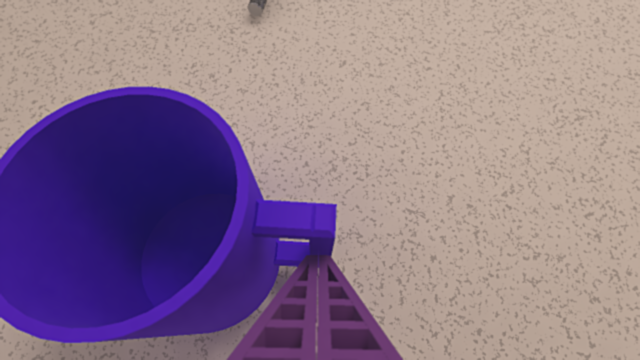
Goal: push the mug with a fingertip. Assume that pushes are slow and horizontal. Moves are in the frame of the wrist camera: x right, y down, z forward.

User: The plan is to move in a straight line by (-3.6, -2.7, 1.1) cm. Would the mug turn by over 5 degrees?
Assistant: Yes.

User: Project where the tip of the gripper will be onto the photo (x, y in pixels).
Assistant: (236, 205)

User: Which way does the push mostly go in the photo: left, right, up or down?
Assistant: left

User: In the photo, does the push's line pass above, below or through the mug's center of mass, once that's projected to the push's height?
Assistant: Above it

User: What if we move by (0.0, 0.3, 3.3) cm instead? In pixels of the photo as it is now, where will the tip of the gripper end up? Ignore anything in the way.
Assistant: (318, 262)

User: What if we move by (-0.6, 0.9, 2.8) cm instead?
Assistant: (306, 275)

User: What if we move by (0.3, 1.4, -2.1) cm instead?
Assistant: (326, 332)

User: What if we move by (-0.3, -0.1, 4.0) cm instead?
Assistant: (313, 251)

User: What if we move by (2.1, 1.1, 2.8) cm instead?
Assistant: (361, 280)

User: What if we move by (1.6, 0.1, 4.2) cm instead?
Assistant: (349, 252)

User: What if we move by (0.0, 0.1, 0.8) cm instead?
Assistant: (318, 270)
